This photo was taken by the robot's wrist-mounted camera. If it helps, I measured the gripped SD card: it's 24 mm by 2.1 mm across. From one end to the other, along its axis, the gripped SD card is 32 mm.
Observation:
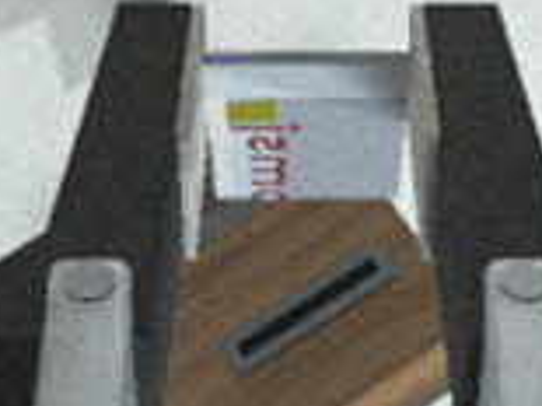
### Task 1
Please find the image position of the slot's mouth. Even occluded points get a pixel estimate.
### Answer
[308, 306]

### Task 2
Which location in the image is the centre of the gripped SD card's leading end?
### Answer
[307, 191]

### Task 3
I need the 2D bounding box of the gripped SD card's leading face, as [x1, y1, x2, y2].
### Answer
[216, 184, 398, 198]

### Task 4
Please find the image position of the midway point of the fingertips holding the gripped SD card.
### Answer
[307, 59]

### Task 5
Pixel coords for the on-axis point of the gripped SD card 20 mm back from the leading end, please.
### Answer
[307, 112]

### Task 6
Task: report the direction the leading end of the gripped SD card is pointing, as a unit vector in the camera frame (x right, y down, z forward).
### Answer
[0.00, 0.61, 0.79]

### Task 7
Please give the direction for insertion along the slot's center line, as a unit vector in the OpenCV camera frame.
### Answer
[0.11, 0.55, 0.83]

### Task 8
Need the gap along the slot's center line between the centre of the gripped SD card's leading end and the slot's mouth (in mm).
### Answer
33

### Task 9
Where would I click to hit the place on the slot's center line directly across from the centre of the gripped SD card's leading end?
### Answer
[281, 216]

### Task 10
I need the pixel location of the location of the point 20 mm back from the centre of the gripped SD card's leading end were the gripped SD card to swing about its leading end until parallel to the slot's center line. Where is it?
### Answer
[290, 122]

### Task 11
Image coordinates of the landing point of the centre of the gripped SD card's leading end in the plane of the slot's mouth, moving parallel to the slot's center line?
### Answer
[331, 284]

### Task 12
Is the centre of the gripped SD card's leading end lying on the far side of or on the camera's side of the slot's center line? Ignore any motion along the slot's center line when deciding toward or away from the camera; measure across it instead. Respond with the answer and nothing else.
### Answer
far side

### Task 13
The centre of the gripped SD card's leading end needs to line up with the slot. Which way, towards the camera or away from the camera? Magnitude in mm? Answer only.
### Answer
2 mm towards

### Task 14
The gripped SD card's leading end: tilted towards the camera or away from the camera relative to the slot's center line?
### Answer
towards

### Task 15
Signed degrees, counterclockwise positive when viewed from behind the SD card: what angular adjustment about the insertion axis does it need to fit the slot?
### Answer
+31.9

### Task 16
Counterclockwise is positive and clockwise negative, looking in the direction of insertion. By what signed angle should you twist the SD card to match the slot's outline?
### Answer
+31.9°

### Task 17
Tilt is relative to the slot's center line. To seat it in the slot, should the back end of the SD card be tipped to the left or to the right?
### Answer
left

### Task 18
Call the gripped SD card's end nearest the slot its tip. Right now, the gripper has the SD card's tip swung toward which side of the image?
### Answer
Left

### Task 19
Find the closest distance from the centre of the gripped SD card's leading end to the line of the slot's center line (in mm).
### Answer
5
